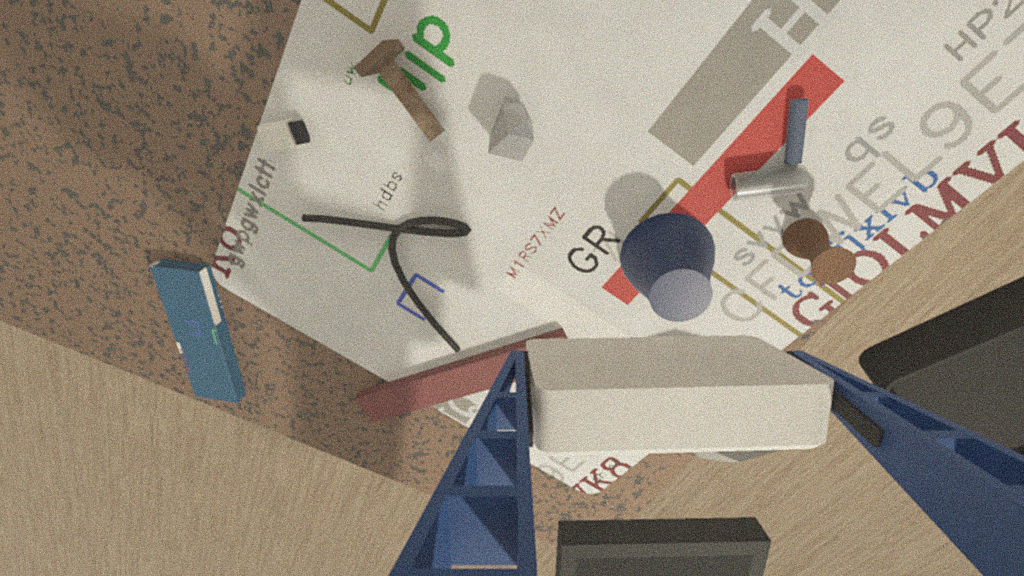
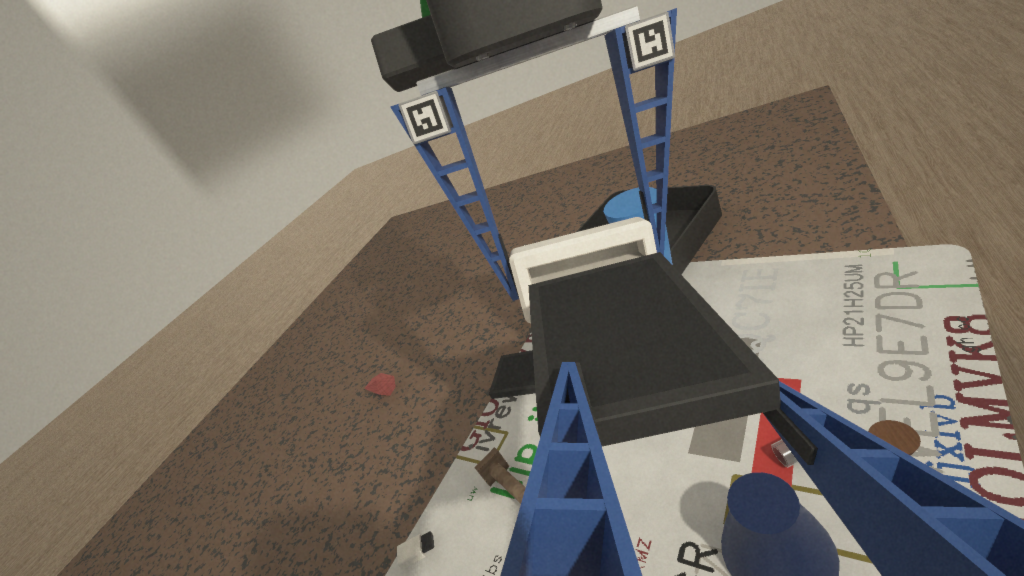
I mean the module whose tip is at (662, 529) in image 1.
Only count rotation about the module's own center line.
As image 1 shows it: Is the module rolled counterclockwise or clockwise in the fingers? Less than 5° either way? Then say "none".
Clockwise
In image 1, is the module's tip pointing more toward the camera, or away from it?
Toward
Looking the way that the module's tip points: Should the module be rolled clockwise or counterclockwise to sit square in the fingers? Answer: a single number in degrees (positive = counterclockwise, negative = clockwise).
-16
